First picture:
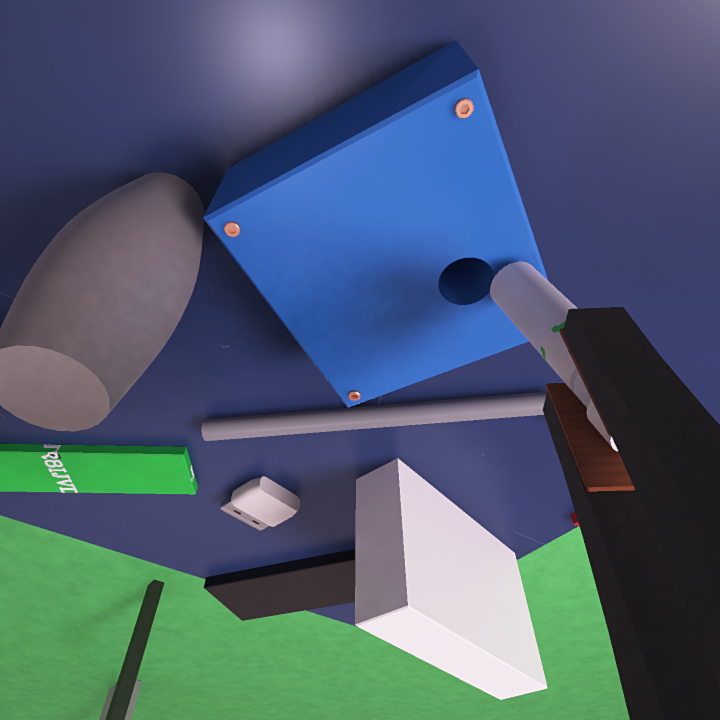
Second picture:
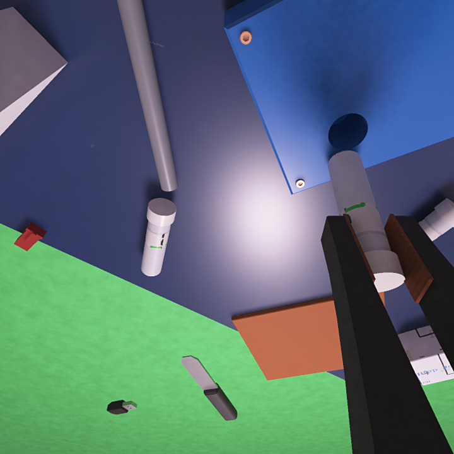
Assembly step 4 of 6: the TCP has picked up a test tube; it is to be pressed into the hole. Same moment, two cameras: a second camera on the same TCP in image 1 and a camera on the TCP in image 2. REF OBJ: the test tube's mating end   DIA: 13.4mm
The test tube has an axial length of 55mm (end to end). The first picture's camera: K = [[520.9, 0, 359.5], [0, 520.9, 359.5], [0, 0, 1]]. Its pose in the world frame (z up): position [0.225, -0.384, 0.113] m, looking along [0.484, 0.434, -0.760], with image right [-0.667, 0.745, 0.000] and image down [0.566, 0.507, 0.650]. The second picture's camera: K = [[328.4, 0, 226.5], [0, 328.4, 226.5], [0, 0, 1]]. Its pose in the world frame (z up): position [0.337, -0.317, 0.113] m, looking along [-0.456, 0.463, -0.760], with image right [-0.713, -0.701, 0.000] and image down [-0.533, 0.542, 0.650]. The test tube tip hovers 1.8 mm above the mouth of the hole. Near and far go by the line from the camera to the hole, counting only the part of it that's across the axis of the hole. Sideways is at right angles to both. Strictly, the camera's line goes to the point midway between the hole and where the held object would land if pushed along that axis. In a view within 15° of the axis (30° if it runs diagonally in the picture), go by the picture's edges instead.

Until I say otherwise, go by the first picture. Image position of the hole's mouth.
[466, 282]
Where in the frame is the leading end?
[511, 281]
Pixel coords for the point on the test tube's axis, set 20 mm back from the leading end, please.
[550, 323]
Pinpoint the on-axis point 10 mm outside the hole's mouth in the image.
[472, 302]
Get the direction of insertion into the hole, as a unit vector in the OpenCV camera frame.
[0.00, -0.65, 0.76]
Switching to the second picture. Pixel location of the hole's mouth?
[347, 132]
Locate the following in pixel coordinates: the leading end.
[343, 161]
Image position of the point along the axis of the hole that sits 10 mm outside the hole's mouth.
[355, 143]
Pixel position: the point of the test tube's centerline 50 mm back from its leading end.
[374, 269]
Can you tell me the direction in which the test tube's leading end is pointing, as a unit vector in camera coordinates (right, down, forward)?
[0.00, -0.83, 0.56]
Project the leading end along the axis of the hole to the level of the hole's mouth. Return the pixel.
[342, 159]
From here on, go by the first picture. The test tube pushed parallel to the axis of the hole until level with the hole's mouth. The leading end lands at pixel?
[509, 278]
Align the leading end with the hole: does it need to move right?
no
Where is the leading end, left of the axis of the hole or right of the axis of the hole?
right
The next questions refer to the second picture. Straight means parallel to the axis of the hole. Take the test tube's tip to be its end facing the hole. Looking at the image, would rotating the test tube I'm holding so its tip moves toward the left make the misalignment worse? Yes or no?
No
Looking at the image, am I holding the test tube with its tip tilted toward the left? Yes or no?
No
